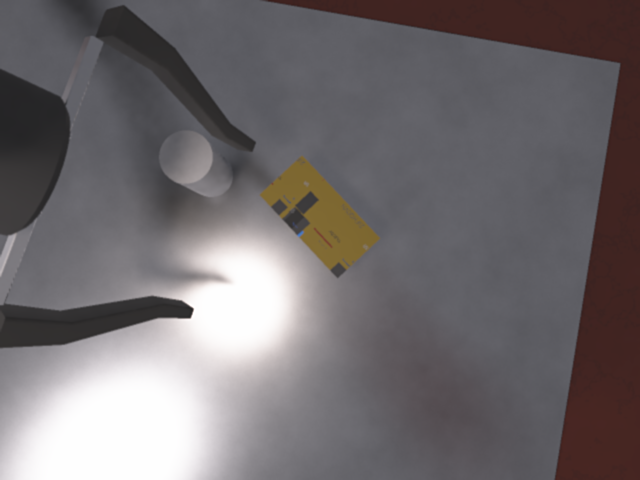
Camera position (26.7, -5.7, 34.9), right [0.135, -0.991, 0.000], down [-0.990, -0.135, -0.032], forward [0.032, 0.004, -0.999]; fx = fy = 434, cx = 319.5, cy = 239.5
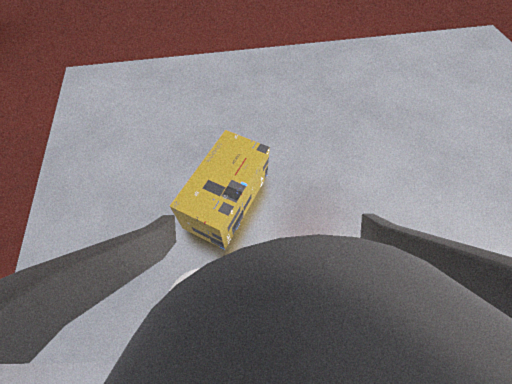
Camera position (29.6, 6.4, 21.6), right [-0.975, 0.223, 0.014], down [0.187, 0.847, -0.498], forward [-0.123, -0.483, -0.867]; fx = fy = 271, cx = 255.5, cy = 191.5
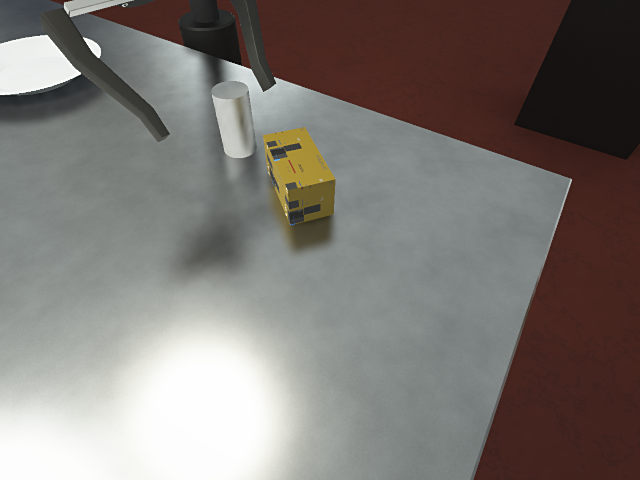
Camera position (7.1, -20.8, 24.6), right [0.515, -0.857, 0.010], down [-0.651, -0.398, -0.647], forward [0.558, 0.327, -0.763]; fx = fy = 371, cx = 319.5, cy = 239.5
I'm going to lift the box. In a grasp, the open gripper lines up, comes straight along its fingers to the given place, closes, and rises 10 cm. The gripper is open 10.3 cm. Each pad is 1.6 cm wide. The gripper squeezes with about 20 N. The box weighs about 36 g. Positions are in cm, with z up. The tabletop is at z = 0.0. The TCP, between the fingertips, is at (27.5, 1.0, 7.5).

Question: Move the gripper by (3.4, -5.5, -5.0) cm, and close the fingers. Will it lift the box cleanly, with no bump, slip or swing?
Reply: Yes.

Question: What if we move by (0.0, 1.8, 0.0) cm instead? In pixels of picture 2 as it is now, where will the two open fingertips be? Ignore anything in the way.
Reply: (178, 261) and (375, 259)

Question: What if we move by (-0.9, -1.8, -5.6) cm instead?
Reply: (202, 232) and (336, 231)
